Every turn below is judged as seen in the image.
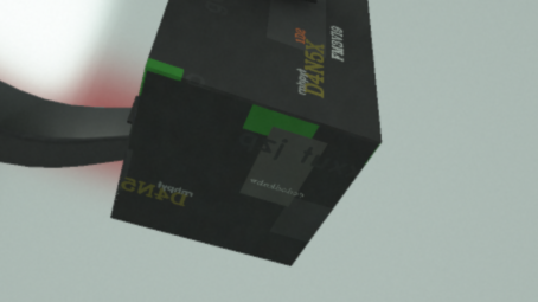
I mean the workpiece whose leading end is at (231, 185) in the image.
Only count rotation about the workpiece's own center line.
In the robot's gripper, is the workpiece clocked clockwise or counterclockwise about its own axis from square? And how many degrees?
Clockwise, 5°
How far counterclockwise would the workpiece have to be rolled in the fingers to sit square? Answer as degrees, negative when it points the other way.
+5
